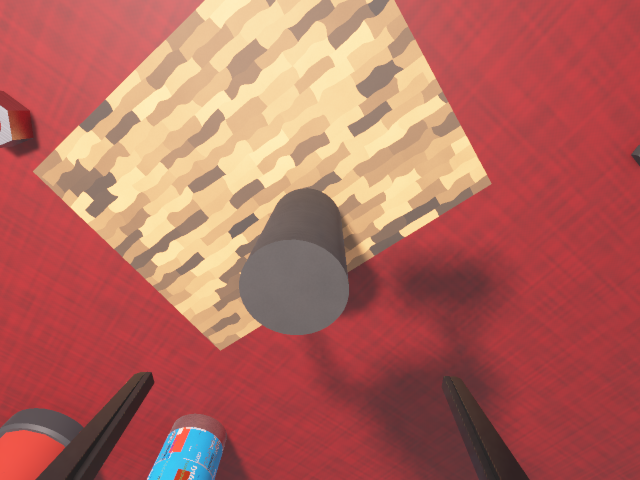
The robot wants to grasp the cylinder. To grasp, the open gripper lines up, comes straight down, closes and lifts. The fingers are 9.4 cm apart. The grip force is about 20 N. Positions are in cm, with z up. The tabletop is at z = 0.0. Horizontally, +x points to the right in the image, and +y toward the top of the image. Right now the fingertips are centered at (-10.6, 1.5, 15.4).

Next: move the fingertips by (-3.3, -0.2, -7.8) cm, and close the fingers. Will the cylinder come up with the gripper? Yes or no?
No

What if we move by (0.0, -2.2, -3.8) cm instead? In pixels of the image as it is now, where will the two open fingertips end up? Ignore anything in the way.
(203, 349) and (406, 352)
